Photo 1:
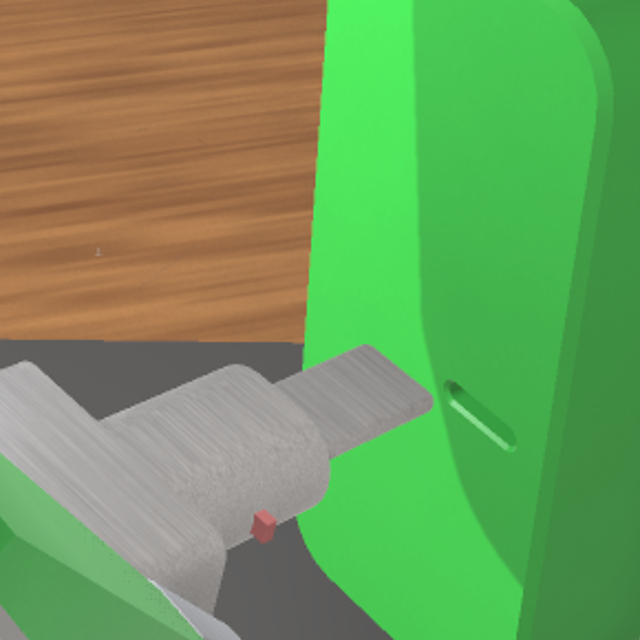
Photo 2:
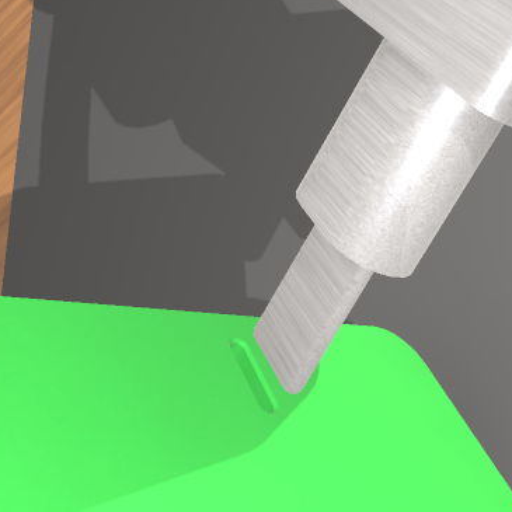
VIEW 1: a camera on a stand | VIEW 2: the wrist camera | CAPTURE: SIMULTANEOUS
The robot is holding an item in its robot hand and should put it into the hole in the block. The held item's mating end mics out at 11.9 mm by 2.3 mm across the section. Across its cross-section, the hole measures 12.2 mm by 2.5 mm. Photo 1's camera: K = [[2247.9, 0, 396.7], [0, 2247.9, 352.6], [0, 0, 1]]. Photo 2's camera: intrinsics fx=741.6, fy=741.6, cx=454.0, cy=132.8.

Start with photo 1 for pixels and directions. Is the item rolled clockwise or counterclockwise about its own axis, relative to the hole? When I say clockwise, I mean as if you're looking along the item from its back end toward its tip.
clockwise
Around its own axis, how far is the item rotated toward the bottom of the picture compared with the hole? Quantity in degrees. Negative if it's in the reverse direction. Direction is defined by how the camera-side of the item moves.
+6
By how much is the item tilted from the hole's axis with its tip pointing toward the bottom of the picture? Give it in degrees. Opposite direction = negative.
-2
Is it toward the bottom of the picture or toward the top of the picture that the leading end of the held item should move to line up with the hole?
down
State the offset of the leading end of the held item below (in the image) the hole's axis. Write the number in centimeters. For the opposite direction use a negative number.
-0.77
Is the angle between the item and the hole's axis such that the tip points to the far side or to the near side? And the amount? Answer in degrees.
9° to the far side
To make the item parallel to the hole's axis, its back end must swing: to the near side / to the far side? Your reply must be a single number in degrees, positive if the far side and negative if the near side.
+9
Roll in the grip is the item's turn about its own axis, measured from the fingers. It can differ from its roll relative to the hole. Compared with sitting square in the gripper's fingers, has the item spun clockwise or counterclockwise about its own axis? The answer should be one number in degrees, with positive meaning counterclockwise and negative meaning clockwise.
-2
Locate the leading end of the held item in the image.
[398, 376]
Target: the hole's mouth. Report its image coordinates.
[479, 415]
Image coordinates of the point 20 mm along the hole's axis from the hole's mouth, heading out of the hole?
[340, 475]
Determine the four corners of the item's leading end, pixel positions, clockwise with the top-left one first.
[366, 341], [435, 396], [430, 411], [362, 356]
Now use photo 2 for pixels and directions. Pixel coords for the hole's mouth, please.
[253, 374]
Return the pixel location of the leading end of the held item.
[275, 361]
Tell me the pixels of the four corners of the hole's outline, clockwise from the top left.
[229, 340], [243, 341], [278, 409], [264, 410]
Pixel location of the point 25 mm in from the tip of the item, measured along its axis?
[374, 195]
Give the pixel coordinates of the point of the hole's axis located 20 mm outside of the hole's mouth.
[342, 269]
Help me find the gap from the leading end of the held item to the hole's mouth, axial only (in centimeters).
0.84
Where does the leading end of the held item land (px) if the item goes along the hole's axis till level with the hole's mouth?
[236, 407]
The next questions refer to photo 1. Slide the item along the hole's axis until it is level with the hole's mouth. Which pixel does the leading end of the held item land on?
[455, 352]
